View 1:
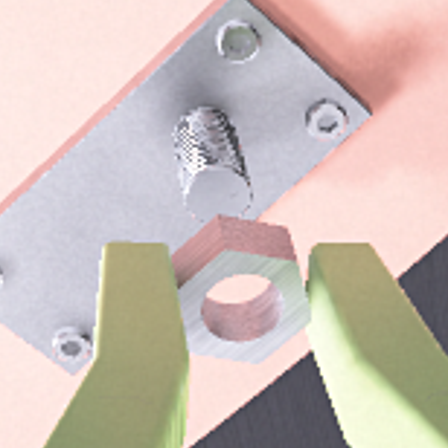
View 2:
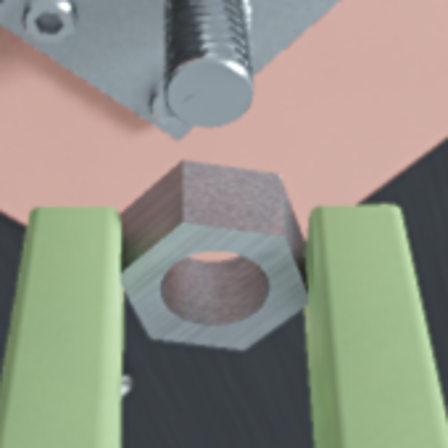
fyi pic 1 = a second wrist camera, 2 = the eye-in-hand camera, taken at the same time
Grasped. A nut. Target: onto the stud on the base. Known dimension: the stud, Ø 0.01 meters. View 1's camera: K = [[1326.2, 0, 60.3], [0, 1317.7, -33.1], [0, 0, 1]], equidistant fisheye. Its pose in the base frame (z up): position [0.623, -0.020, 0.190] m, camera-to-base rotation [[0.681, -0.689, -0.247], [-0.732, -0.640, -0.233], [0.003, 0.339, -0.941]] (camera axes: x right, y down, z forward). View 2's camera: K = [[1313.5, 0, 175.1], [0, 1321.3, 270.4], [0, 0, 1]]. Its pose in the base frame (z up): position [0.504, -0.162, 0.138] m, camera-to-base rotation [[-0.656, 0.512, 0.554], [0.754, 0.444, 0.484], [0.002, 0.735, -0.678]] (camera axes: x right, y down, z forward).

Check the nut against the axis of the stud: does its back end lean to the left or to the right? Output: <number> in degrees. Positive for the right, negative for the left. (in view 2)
0

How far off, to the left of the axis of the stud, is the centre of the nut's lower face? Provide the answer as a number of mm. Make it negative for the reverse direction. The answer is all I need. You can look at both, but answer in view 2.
0.0
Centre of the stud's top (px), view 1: (218, 197)
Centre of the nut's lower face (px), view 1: (234, 271)
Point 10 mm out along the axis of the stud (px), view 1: (226, 233)
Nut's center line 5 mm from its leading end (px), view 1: (239, 293)
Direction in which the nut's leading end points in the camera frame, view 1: [0.00, -0.35, 0.94]
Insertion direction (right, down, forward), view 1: [0.00, -0.34, 0.94]
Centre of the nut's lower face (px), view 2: (213, 224)
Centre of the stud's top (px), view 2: (209, 95)
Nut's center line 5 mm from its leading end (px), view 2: (214, 262)
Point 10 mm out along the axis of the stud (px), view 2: (211, 159)
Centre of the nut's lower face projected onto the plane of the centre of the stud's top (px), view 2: (209, 95)
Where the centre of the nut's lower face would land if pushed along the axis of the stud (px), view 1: (218, 197)
